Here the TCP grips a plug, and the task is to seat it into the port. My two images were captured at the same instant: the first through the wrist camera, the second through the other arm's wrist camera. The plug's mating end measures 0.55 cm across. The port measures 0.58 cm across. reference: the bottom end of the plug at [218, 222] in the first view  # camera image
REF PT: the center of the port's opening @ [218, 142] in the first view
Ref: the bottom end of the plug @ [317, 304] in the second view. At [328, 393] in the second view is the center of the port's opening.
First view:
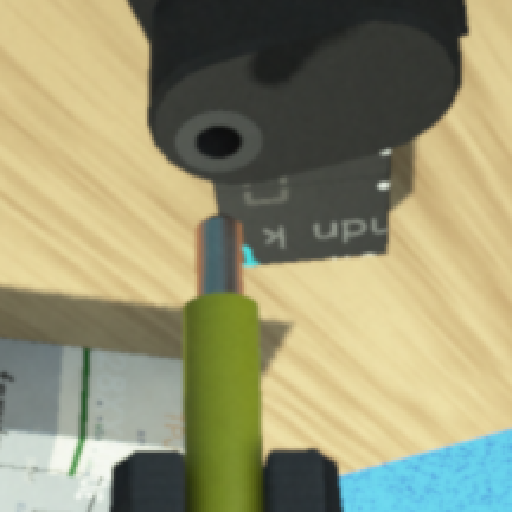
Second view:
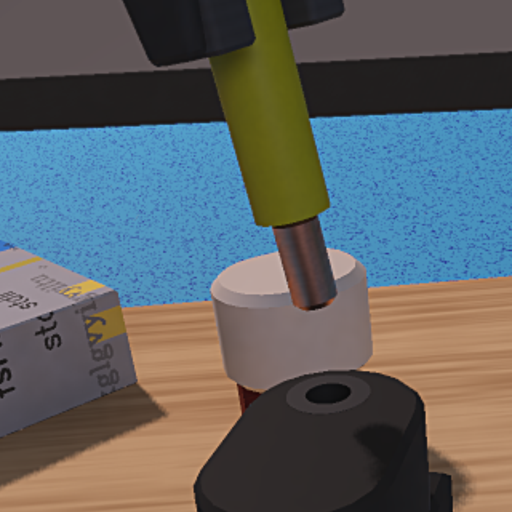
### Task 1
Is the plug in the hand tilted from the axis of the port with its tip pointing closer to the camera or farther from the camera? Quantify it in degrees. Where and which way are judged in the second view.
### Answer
5° closer

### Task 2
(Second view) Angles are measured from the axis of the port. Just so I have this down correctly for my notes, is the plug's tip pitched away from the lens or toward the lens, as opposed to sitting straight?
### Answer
Toward

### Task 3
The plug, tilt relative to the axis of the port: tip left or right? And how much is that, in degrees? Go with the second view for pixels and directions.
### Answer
8° right

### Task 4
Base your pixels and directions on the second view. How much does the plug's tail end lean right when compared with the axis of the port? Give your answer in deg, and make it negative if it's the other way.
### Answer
-8

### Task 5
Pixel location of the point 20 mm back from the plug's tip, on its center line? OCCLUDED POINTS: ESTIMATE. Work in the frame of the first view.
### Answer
[221, 382]

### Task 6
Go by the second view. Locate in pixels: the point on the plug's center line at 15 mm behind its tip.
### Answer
[283, 179]

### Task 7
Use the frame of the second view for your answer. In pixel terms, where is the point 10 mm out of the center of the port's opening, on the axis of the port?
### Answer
[319, 319]

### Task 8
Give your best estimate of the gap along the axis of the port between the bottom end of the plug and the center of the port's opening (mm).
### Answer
12

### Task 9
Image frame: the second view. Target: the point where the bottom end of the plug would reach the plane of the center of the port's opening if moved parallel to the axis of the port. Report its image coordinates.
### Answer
[327, 393]

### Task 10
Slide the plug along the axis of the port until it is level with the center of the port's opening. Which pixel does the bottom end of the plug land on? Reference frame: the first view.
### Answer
[218, 142]
